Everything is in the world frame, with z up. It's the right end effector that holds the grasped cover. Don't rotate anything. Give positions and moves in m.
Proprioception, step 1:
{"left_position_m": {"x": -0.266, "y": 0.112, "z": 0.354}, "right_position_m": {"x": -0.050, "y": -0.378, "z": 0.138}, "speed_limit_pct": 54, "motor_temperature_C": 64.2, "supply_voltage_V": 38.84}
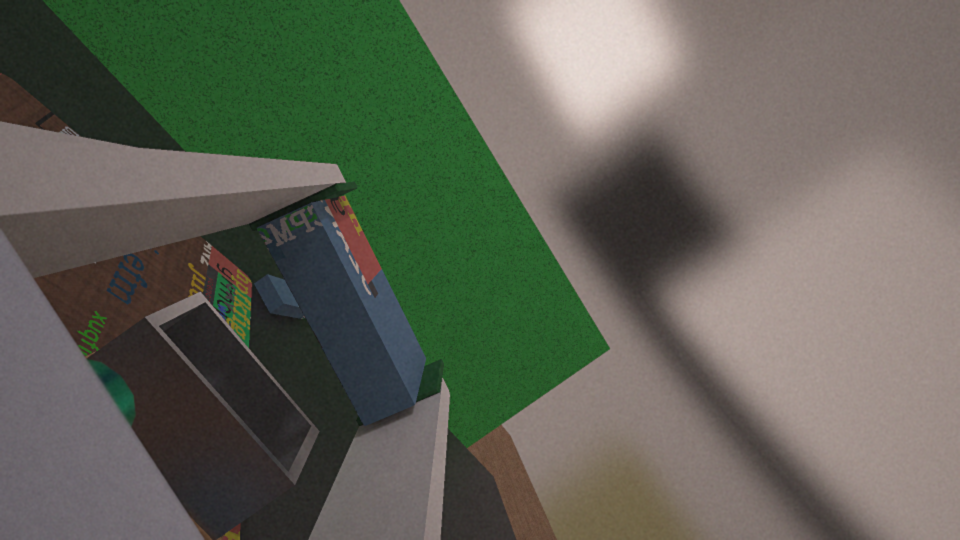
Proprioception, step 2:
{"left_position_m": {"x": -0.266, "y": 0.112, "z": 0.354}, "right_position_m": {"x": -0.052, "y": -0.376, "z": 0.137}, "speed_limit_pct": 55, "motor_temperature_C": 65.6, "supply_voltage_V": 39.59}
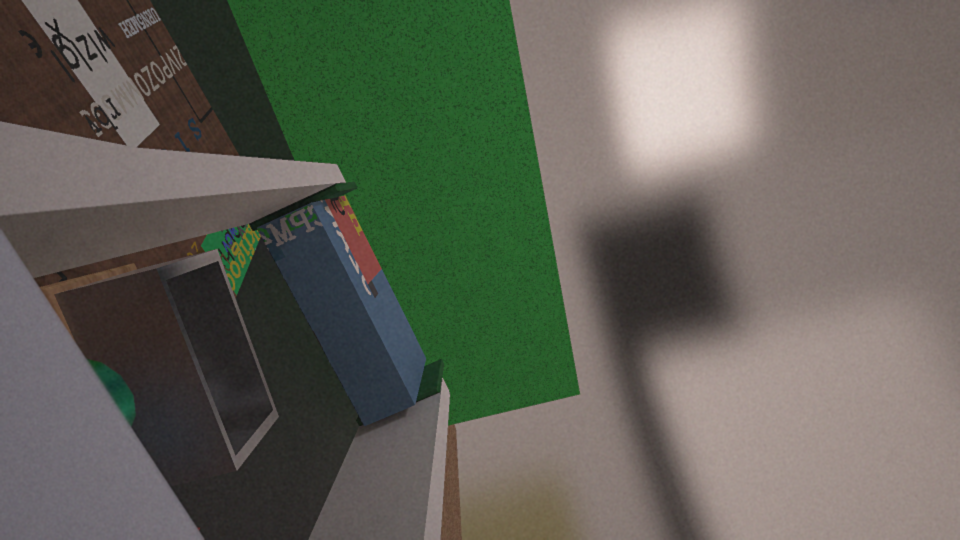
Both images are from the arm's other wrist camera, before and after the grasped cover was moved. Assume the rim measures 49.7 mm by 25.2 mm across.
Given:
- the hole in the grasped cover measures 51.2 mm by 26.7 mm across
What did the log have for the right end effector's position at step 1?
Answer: {"x": -0.050, "y": -0.378, "z": 0.138}
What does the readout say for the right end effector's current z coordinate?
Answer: 0.137
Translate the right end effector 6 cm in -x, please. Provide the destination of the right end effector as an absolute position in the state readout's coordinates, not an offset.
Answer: {"x": -0.112, "y": -0.376, "z": 0.137}
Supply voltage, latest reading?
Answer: 39.59 V
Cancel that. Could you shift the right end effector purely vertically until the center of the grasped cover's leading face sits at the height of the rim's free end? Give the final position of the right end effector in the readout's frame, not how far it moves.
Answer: {"x": -0.052, "y": -0.376, "z": 0.114}
